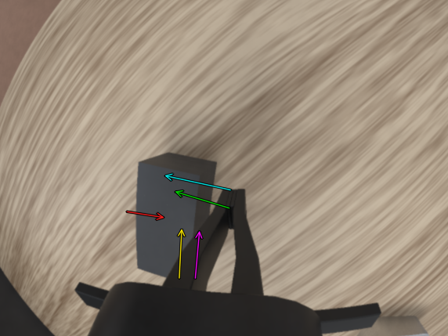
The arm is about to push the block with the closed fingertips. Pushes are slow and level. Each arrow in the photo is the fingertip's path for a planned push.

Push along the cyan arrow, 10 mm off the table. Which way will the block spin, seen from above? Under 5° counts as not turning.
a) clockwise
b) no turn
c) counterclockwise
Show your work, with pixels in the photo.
The push goes from (230, 189) to (165, 175).
In the photo, it goes mostly left.
The center of mass is at (176, 215). Projected to the push's height, it's at (182, 208).
The push's line passes above the center of mass.
Pushing left, above the center of mass, turns it counterclockwise.
Answer: c
